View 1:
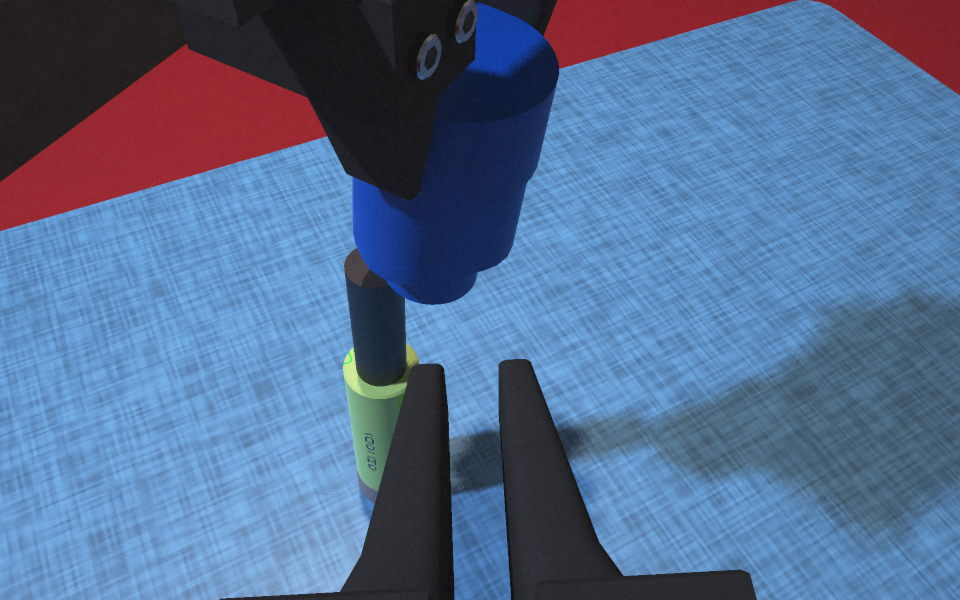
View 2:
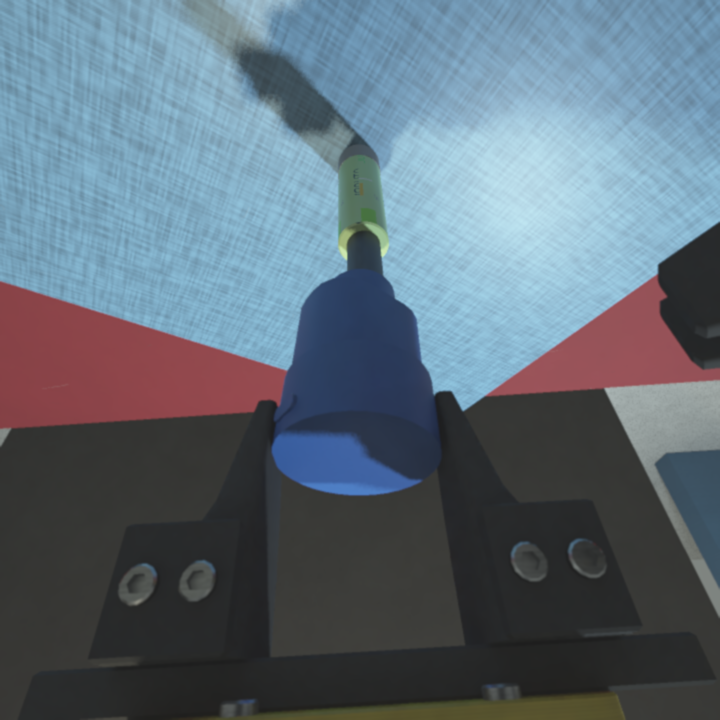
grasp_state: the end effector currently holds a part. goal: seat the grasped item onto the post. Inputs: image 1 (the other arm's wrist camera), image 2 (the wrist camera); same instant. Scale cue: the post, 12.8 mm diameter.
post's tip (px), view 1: (374, 265)
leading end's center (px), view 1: (430, 268)
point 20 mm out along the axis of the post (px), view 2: (370, 367)
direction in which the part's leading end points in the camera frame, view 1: [-0.12, 0.64, 0.76]
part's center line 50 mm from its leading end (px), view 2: (356, 454)
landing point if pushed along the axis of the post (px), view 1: (430, 282)
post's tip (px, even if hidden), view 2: (367, 317)
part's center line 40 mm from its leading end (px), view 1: (447, 112)
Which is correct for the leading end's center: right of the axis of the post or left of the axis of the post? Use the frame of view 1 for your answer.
right
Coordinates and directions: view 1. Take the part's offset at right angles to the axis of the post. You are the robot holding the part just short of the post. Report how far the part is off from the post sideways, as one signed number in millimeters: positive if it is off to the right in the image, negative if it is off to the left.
+11.8 mm
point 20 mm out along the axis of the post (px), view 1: (369, 197)
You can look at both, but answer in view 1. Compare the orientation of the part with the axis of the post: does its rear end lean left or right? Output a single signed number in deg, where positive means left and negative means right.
-4
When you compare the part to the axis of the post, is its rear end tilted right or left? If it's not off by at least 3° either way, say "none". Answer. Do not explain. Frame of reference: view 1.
right
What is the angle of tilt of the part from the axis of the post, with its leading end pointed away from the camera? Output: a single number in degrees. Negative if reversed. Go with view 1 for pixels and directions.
0
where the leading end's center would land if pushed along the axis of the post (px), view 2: (359, 286)
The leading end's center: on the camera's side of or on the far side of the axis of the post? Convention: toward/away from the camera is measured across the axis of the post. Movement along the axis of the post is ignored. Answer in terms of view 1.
camera's side
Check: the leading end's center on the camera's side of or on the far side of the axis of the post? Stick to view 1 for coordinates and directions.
camera's side
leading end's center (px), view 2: (360, 297)
